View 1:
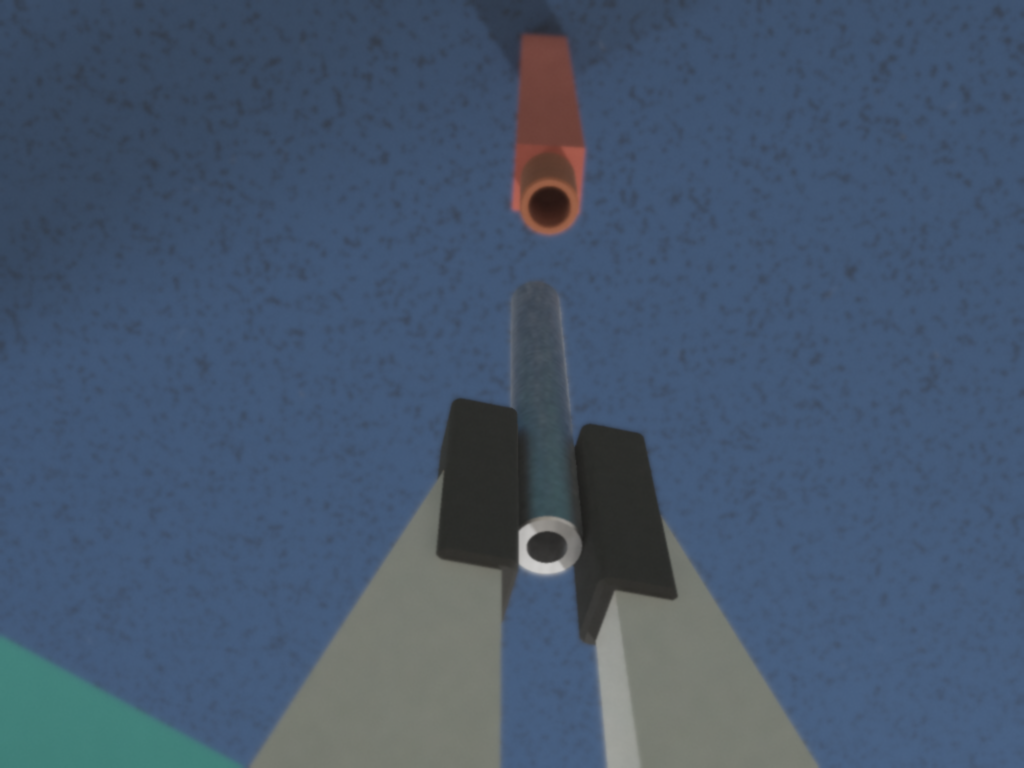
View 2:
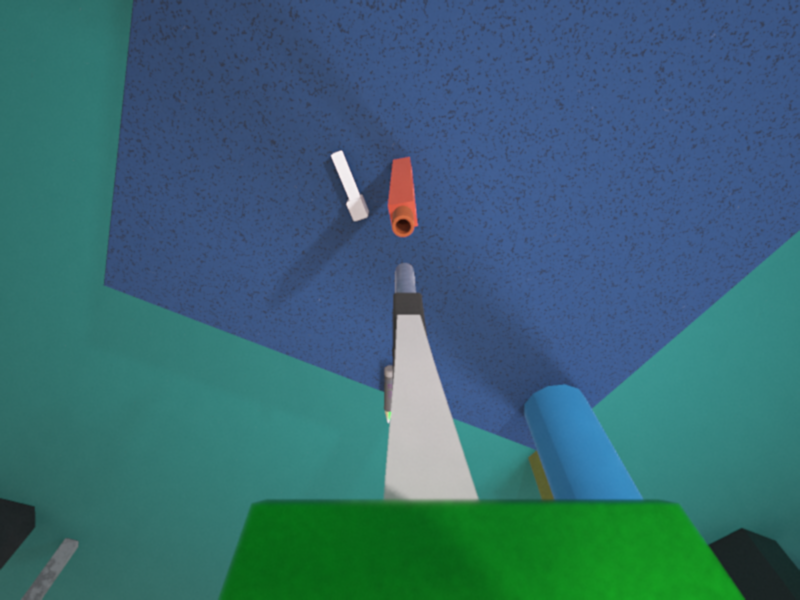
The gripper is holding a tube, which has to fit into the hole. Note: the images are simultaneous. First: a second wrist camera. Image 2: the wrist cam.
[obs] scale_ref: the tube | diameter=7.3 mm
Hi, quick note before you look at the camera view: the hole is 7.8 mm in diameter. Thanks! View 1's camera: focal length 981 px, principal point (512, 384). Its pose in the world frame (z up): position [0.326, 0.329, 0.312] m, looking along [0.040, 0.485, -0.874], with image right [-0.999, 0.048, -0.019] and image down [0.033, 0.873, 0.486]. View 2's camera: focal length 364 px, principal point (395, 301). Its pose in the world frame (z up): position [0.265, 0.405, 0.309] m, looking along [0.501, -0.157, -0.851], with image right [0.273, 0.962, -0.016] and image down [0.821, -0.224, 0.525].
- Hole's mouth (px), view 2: (402, 226)
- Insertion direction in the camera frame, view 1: [0.02, -0.49, 0.87]
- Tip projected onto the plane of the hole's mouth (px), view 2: (404, 231)

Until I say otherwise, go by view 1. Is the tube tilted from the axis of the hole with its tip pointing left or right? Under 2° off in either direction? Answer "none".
none
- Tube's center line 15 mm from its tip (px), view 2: (405, 289)

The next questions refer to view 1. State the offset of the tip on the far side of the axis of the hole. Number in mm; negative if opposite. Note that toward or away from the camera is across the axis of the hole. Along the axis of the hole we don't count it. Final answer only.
-0.1
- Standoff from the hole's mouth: 42.9 mm
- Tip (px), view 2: (404, 271)

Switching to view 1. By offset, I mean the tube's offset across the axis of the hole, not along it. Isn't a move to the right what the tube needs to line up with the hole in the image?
Yes

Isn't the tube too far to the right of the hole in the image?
No
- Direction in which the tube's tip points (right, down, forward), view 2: [0.00, -0.50, 0.86]
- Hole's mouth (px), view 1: (549, 206)
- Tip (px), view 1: (535, 303)
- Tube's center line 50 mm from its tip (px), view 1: (545, 516)
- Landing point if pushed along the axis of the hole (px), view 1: (534, 206)
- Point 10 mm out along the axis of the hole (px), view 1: (550, 225)

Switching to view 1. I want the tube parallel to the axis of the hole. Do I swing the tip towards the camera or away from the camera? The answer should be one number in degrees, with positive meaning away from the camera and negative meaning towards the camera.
1

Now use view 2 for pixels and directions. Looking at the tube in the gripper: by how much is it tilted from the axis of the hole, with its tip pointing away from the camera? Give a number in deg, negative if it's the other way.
1
